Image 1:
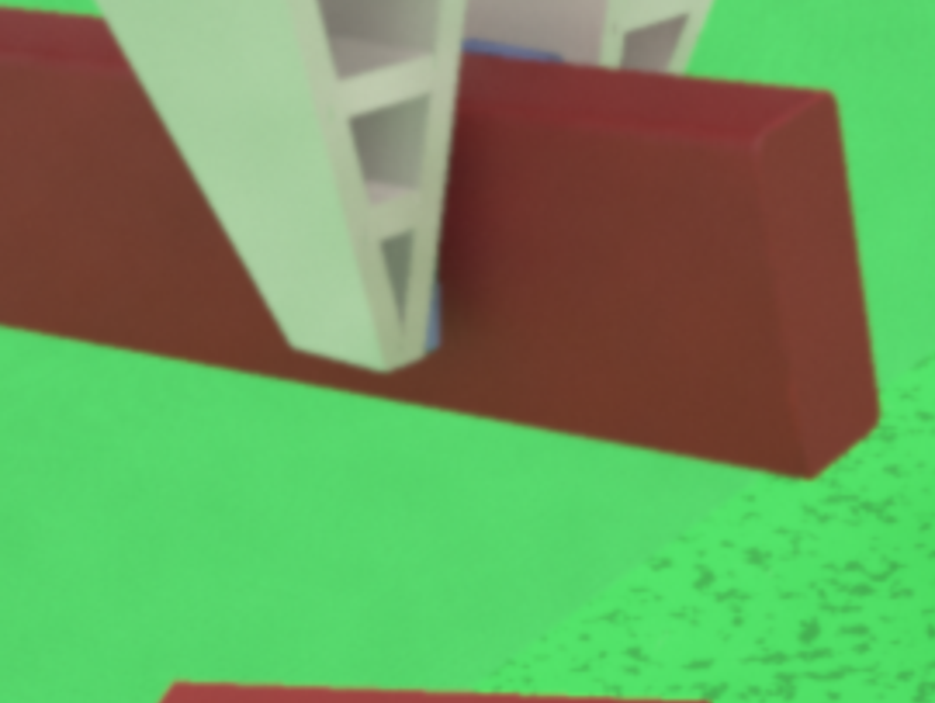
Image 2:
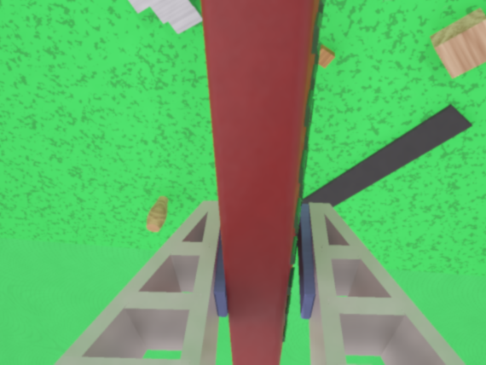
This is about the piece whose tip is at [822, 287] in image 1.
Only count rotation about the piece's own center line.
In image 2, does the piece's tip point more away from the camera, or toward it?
away

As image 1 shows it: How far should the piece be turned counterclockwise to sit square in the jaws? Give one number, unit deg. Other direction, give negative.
-9
